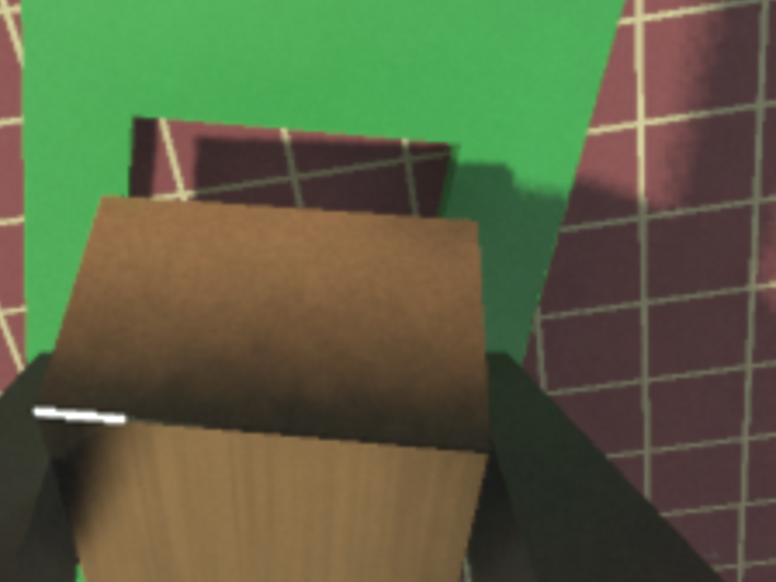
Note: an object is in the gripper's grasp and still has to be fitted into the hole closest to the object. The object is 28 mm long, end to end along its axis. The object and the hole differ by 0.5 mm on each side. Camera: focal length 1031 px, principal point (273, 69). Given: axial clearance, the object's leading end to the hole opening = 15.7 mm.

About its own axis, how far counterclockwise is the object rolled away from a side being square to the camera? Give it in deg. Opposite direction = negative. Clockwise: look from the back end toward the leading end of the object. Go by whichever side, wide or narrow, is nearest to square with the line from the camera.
4

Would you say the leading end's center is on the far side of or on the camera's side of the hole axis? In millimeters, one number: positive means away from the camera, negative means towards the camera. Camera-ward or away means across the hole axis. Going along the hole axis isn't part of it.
-3.0

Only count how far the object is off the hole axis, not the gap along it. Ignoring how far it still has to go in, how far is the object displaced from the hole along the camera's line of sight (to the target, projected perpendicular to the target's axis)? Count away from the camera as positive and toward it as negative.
-3.0 mm

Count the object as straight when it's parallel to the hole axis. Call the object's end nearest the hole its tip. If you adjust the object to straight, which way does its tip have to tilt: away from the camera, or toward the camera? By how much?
Away from the camera, 12 degrees

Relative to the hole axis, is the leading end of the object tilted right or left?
right

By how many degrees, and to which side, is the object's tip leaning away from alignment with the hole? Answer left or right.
7 degrees, right

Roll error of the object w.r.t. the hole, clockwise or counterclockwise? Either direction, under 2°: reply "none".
counterclockwise

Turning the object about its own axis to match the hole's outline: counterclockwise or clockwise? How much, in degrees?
6° clockwise

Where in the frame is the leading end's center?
(287, 320)

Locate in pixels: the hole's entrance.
(280, 261)

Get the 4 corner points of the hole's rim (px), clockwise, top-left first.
(131, 115), (460, 144), (407, 386), (120, 365)

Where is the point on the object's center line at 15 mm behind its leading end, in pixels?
(275, 427)

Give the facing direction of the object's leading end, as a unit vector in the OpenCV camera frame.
[0.10, -0.64, 0.76]

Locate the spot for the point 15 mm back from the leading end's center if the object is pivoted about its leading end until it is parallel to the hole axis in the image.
(289, 410)

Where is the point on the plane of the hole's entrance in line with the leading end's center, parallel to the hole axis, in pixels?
(285, 244)
